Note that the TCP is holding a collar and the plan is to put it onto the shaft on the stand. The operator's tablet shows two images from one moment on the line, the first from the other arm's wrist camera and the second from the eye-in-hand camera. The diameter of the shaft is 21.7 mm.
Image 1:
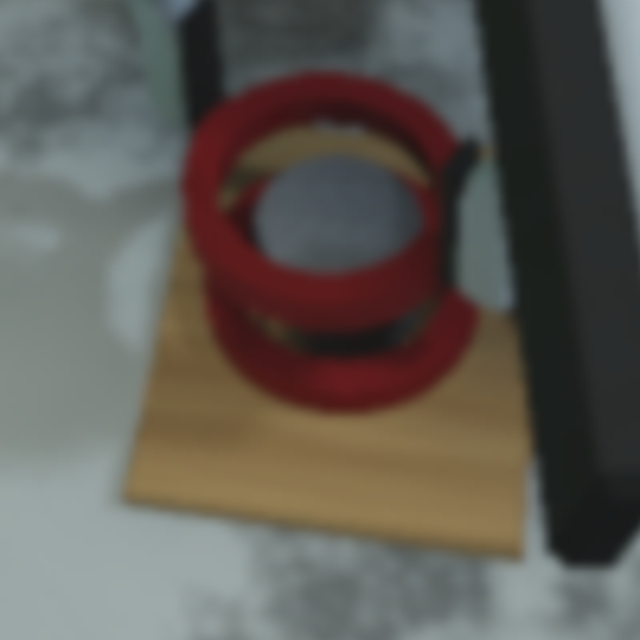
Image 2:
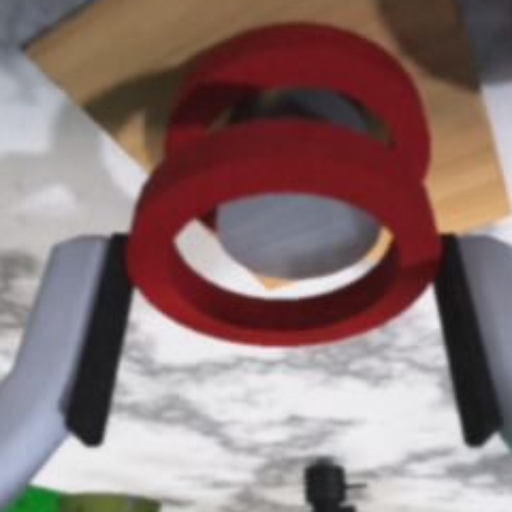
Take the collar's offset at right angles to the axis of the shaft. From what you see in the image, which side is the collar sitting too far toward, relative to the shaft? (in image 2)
The left
